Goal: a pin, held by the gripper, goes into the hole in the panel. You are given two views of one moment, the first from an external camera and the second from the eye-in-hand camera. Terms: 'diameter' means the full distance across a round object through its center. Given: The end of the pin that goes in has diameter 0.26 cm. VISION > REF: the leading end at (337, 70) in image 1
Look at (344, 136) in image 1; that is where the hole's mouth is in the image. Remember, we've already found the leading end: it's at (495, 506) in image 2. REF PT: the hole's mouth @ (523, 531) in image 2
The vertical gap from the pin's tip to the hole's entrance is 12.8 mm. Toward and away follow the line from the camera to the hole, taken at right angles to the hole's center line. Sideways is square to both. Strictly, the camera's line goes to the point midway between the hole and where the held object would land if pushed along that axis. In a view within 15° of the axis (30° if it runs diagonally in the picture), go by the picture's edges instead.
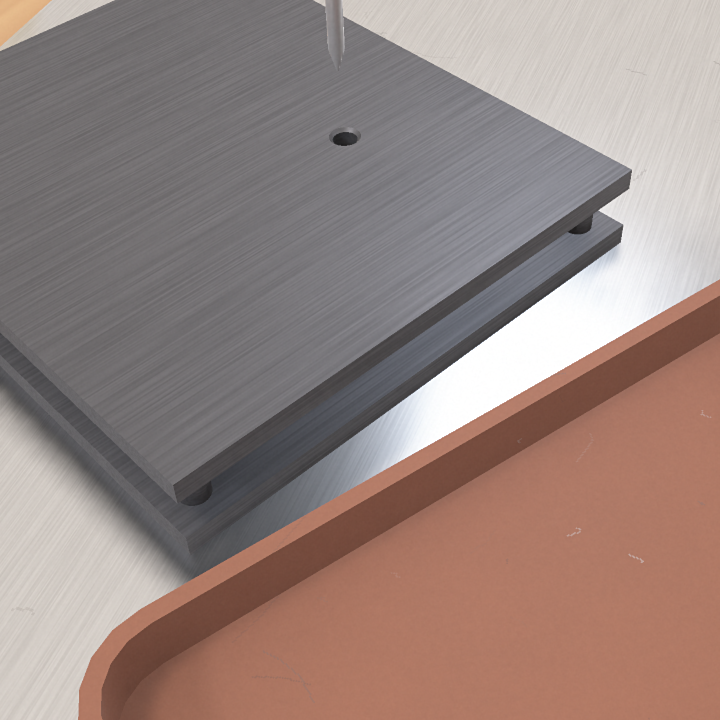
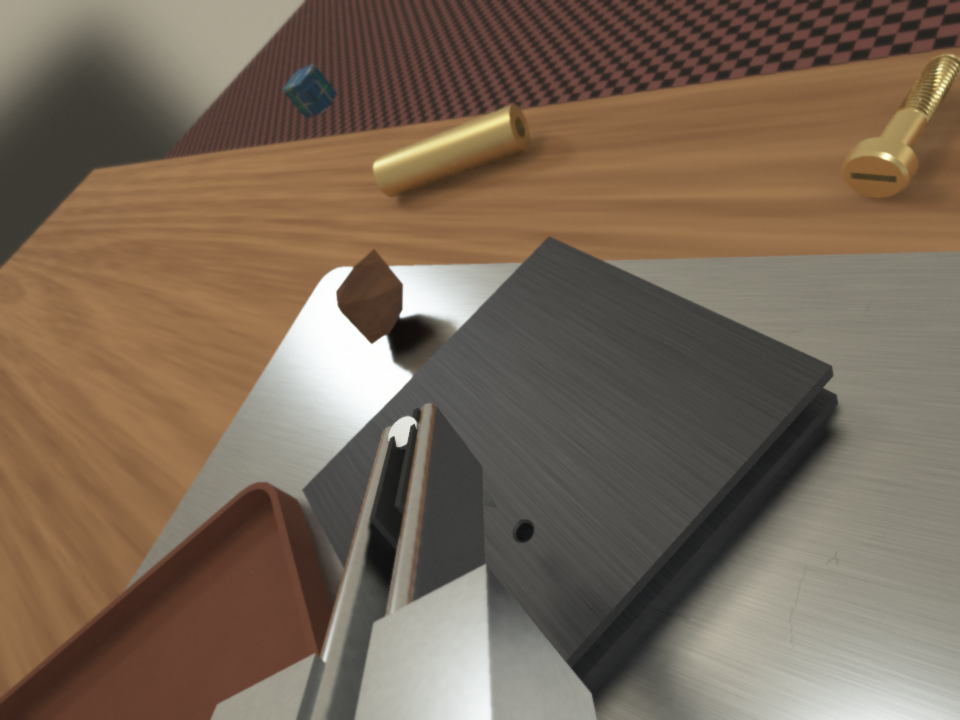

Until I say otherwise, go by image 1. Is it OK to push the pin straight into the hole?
Yes. It's lined up and straight, so guide it straight in.

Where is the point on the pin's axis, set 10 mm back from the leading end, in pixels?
(334, 13)

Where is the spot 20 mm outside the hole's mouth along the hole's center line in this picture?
(338, 29)

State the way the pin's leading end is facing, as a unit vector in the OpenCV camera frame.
[0.04, 0.70, 0.72]

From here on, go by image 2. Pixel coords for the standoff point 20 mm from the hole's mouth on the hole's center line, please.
(478, 495)

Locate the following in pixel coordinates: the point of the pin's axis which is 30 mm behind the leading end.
(413, 440)

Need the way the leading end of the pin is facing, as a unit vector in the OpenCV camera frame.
[0.49, 0.55, 0.68]

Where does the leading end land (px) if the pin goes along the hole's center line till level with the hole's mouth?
(522, 528)

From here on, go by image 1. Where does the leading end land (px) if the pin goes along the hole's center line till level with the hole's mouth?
(341, 136)

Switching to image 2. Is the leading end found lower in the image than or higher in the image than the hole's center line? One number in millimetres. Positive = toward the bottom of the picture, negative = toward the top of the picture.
-0.3
